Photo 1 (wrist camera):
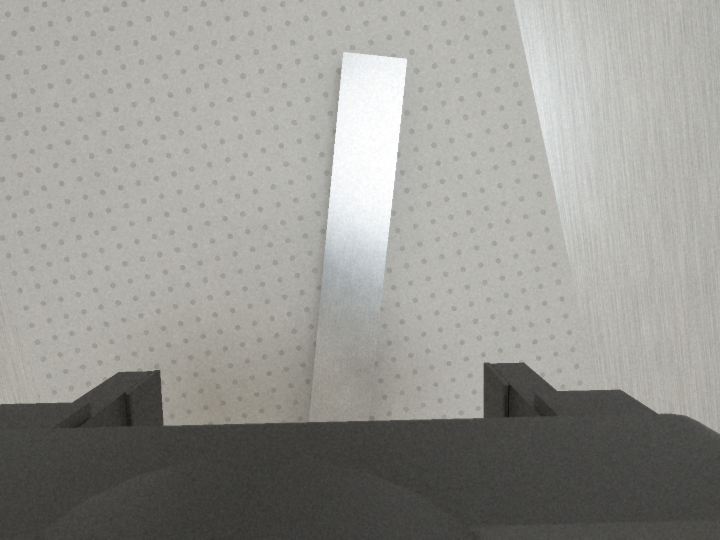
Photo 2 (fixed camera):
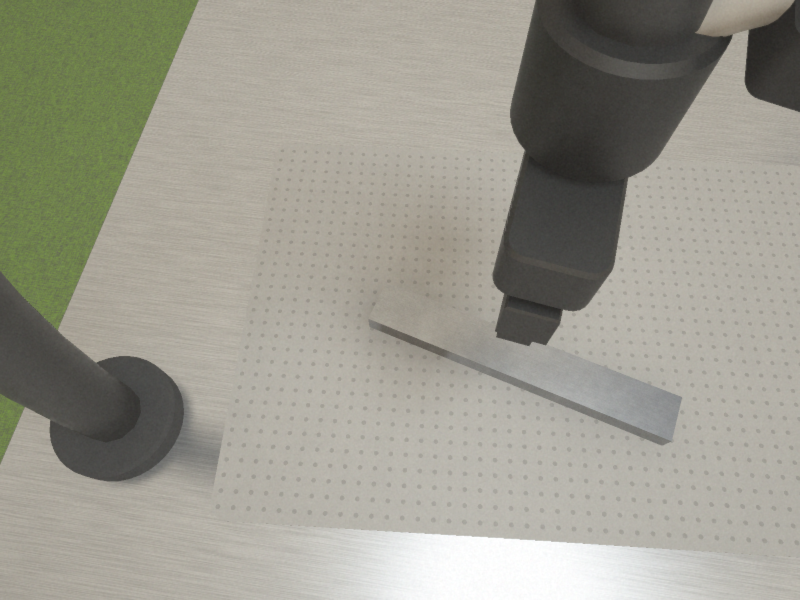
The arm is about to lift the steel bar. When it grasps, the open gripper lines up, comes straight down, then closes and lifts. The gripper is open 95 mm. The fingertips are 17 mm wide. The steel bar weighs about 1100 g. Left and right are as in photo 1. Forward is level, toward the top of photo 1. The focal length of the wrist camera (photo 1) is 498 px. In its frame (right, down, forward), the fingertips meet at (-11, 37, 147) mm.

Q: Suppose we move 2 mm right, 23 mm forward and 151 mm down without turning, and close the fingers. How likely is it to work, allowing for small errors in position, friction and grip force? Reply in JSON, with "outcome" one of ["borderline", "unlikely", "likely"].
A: {"outcome": "borderline"}

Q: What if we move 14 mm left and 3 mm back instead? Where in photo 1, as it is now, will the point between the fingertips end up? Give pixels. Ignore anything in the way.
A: (276, 404)

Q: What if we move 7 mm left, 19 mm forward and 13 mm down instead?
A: (302, 322)

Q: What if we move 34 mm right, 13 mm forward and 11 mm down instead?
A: (431, 341)

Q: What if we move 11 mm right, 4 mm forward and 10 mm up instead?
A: (361, 394)

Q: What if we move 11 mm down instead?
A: (325, 382)

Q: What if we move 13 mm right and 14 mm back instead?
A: (366, 440)

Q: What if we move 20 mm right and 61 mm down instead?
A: (380, 342)

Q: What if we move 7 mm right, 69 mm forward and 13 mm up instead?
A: (344, 151)
